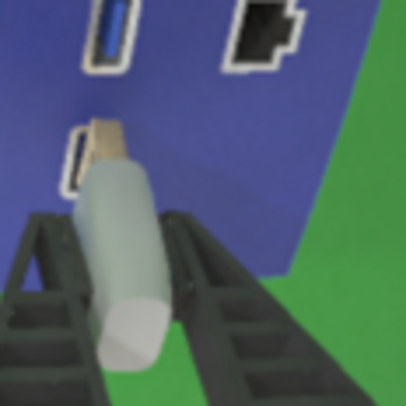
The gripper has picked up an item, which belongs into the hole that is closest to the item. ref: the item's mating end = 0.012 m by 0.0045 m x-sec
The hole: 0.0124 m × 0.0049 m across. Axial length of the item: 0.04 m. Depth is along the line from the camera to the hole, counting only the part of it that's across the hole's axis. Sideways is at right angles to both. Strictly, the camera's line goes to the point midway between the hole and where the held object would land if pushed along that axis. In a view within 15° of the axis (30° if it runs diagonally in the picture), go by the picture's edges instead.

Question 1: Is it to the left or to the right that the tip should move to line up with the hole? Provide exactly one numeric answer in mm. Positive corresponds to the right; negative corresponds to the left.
-2.2
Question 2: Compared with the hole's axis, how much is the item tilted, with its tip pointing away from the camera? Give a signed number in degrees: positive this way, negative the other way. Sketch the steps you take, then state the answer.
Tip at (98, 151)
30 mm back along its center line: (123, 283)
If it were straight, that would be at (148, 293)
The difference has a component of 16.3 px nearer to the camera
At about 4.79 px/mm, that's 16.3 / 4.79 = 3.4 mm
Its tail end leans asin(3.4 / 30) = 7° that way, so its tip points further from the camera
Answer: 7
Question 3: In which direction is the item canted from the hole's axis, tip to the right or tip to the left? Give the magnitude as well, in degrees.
Right, 5°
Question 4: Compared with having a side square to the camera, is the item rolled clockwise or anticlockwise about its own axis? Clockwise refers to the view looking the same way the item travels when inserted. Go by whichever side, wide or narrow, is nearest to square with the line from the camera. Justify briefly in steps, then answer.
Across its tip, its midline runs from (84, 150) to (112, 152)
Square to the camera, that would run from (84, 154) to (112, 148)
So it's rolled about 20° clockwise
Answer: Clockwise
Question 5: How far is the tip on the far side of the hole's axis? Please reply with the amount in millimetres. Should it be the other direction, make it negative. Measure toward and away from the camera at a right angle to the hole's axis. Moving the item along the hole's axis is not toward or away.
-4.6
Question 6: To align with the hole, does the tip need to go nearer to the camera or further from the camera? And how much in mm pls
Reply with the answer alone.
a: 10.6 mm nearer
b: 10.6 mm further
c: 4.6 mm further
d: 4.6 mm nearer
c
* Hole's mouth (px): (87, 162)
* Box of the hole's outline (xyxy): [66, 131, 108, 192]
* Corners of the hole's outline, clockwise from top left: (78, 131), (108, 131), (95, 191), (66, 192)
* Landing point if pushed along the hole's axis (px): (93, 136)
